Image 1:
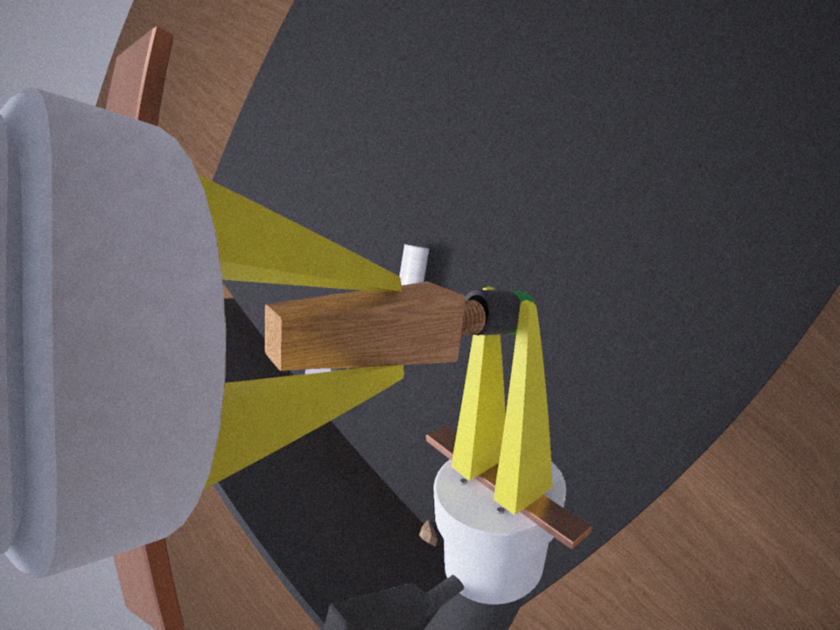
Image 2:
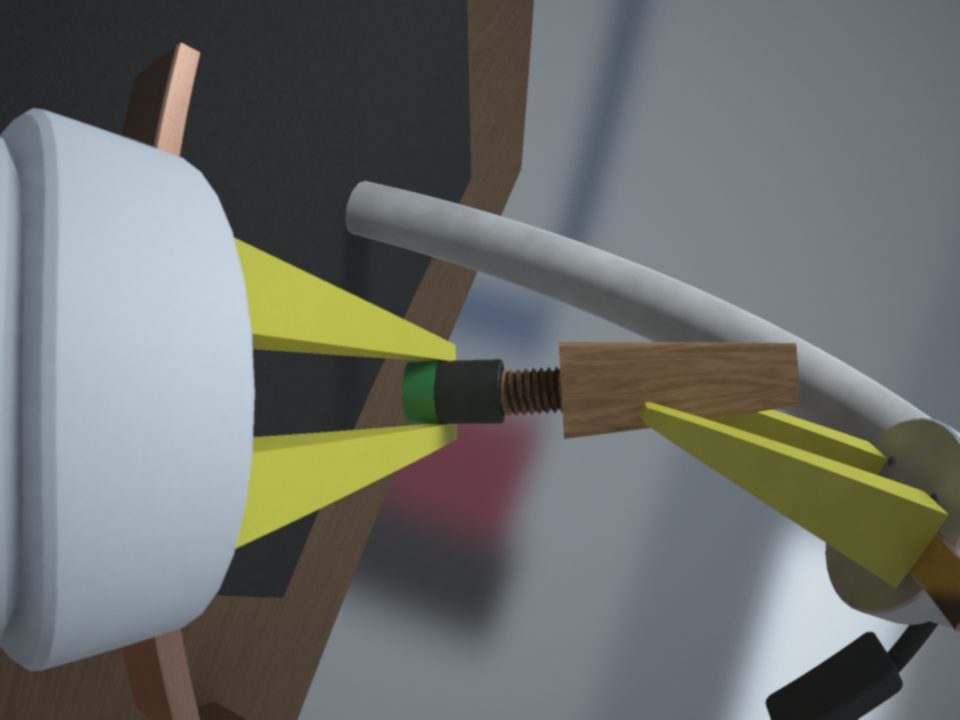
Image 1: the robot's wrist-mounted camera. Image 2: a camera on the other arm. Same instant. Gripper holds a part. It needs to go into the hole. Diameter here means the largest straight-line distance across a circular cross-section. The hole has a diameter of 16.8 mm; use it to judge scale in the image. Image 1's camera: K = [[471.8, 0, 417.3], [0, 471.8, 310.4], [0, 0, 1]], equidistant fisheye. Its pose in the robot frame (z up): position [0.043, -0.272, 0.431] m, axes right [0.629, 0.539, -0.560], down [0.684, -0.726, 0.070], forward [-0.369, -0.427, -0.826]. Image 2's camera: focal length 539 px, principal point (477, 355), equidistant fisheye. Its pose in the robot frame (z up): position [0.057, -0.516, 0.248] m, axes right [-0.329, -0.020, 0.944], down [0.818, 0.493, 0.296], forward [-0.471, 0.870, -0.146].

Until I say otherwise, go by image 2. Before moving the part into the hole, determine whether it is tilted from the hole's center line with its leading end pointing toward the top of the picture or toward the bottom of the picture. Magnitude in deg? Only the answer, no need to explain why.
down, 2.0°

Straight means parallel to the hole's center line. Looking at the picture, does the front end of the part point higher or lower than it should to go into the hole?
lower

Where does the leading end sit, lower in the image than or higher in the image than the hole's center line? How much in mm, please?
0 mm

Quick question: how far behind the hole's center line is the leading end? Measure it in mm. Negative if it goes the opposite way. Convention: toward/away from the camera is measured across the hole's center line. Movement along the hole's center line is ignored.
-2

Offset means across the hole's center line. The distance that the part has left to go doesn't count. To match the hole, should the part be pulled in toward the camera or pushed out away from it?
Pushed out

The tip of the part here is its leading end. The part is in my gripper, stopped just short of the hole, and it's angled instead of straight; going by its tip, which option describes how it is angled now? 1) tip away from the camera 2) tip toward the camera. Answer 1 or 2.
1

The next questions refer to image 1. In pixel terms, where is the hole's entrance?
(476, 312)

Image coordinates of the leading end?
(474, 317)

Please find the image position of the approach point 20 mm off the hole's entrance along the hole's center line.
(444, 312)

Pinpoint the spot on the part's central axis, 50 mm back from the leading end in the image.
(382, 326)

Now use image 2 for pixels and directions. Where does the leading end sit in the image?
(504, 392)

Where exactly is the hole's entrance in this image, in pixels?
(502, 391)

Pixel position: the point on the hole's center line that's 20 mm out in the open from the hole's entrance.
(561, 390)

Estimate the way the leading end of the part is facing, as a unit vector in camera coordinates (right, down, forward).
[-0.97, 0.07, 0.23]

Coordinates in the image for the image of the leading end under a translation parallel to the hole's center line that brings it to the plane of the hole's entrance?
(502, 392)

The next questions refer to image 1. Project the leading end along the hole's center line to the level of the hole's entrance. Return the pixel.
(476, 317)
